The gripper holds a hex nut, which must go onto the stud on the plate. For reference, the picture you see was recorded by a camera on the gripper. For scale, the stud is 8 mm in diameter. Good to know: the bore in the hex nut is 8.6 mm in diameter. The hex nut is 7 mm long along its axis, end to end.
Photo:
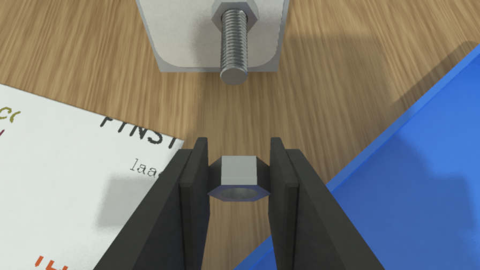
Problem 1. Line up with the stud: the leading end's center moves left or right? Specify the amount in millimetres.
left, 1.4 mm
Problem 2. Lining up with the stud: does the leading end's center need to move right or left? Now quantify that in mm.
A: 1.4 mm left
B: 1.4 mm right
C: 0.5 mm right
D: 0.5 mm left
A
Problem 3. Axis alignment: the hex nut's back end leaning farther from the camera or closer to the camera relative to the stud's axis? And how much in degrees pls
farther, 1 degree
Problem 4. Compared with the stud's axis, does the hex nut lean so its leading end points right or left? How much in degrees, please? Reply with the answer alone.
0 degrees
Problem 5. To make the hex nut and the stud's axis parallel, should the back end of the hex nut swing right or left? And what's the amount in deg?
0 degrees
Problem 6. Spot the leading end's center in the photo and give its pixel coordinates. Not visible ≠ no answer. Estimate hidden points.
(239, 165)
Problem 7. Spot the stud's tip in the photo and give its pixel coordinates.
(233, 77)
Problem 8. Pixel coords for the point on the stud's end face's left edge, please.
(220, 77)
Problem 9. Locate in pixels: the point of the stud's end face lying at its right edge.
(247, 77)
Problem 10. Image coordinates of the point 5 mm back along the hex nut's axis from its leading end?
(239, 186)
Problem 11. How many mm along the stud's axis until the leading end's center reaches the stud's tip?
26.6 mm
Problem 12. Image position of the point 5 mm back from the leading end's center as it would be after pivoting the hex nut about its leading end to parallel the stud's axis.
(239, 186)
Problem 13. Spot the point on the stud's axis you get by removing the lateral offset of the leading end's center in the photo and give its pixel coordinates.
(233, 165)
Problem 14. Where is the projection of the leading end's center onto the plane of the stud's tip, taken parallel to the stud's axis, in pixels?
(238, 77)
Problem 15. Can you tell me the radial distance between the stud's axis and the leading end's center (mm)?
1.4 mm
